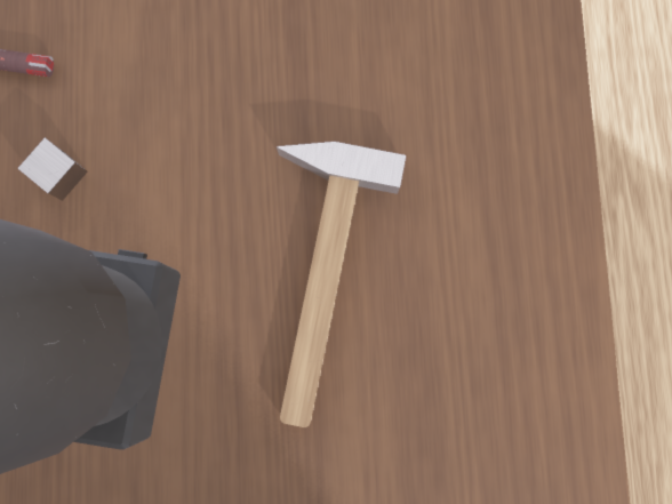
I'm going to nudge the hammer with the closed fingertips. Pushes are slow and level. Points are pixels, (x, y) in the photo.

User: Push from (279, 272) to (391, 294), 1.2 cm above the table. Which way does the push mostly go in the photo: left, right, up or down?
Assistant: right

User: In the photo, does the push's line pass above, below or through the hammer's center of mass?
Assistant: Below it

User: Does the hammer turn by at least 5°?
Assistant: Yes
